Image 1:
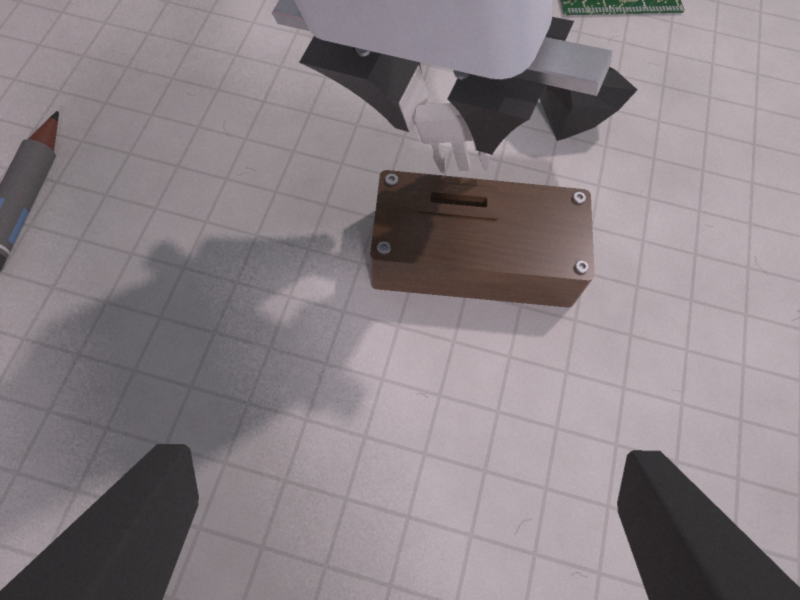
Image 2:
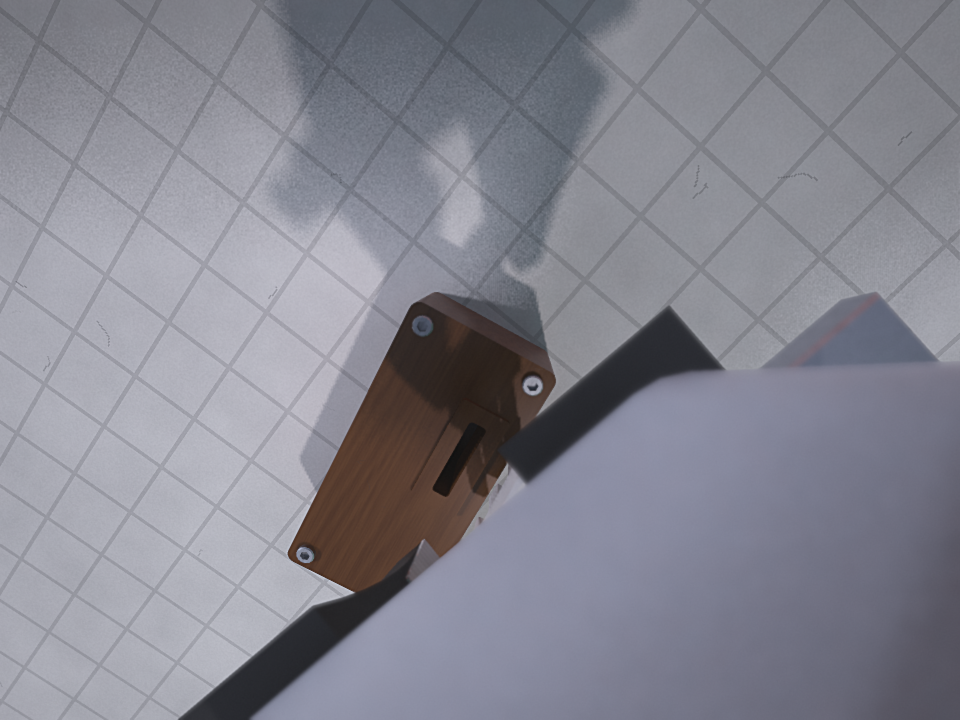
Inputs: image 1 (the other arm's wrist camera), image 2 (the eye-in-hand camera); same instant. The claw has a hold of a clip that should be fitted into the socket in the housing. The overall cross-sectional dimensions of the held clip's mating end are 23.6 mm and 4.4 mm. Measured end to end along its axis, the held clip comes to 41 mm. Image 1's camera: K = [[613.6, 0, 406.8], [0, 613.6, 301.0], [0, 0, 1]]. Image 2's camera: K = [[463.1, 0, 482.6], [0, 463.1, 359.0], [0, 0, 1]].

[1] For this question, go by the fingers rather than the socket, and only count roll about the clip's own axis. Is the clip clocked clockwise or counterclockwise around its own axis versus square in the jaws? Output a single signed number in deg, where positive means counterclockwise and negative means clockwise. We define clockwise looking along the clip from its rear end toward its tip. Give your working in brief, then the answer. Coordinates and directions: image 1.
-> Across its tip, its midline runs from (440, 168) to (489, 165)
Square in the fingers, that would run from (442, 160) to (487, 173)
So it's rolled about 21° counterclockwise
So: +21
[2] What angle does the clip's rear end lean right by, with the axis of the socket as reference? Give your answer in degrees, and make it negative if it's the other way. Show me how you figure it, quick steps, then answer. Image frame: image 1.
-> Tip at (464, 167)
30 mm back along its center line: (454, 126)
If it were straight, that would be at (475, 120)
The difference has a component of 19.2 px left
At about 2.58 px/mm, that's 19.2 / 2.58 = 7.4 mm
Its rear end leans asin(7.4 / 30) = 14° that way, so its tip points right
So: -14
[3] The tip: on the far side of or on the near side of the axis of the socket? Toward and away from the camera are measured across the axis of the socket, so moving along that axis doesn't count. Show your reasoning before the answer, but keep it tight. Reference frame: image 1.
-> Image 1: tip at (464, 167), socket at (459, 199)
Image 2: tip at (500, 494), socket at (458, 460)
Let g be the gap along the axis, d the offset away from image 1's camera, and s the offset to the right in image 1
s ≈ -0.6 mm
In image 1 it looks 14.1 mm out along the axis: 0.56 g + 0.83 d = 14.1
In image 2 it looks 13.6 mm across the axis (right is positive): 0.93 d - 0.37 s = 13.6
Solving: g = 3.9 mm, d = 14.4 mm
So: Far side
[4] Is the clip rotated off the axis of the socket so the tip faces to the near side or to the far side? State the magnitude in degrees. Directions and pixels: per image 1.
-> Far side, 8°
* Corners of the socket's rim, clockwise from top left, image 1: (430, 191), (487, 197), (487, 207), (430, 202)
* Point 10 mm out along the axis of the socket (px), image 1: (462, 186)
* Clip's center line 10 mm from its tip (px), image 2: (500, 503)
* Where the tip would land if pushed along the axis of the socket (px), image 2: (500, 487)
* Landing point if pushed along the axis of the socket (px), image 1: (463, 172)
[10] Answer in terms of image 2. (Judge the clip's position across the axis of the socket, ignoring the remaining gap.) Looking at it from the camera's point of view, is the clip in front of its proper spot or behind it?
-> behind
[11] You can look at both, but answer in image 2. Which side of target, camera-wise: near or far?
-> Far.
